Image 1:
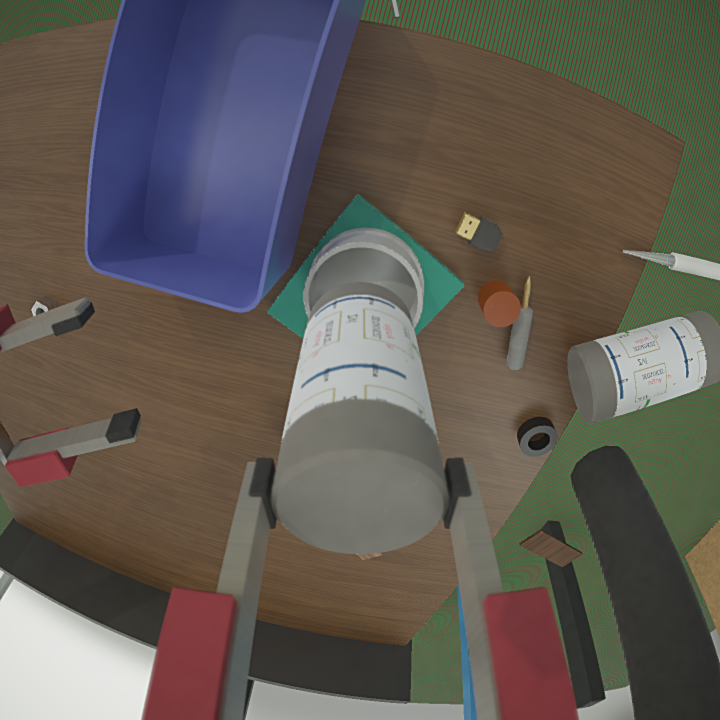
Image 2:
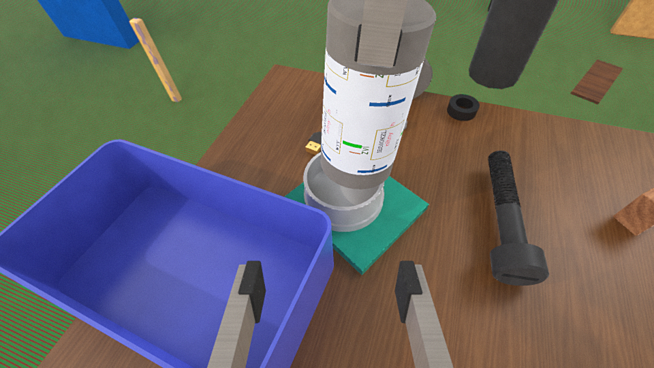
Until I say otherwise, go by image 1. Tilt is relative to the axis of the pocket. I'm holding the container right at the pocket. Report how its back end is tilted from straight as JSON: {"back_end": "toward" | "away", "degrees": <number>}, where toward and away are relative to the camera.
{"back_end": "away", "degrees": 4}

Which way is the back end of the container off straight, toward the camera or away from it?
Away from the camera, by 4°.

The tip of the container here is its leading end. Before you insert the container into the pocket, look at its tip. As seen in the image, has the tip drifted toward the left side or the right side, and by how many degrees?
The left side, 6 degrees

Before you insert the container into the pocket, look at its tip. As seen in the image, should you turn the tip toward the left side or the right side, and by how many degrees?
The right side, 6 degrees

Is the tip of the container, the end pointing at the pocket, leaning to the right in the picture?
No

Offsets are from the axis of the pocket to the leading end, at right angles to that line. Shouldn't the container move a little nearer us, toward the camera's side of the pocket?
Yes

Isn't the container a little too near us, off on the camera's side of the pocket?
No
